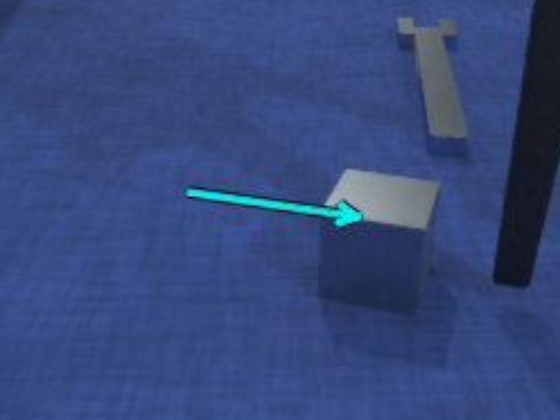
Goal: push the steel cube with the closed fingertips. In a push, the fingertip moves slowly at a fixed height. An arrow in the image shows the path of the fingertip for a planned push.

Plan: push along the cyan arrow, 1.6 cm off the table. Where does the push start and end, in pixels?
From (189, 192) to (357, 216)

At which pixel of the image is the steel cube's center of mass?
(379, 240)

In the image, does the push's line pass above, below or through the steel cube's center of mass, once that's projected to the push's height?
Above it

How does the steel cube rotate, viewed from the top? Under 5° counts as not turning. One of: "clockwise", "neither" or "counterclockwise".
clockwise
